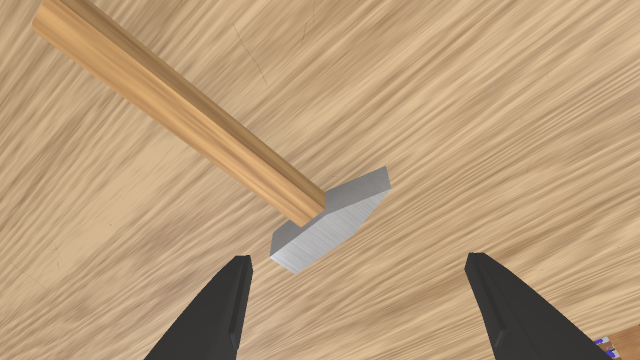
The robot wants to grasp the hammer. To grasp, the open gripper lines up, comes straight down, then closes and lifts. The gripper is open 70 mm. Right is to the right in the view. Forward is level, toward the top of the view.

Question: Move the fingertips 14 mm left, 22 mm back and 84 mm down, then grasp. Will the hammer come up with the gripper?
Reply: No.

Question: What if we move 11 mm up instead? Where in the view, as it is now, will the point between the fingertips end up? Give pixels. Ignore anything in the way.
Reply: (361, 287)

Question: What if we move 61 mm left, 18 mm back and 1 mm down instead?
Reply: (185, 295)
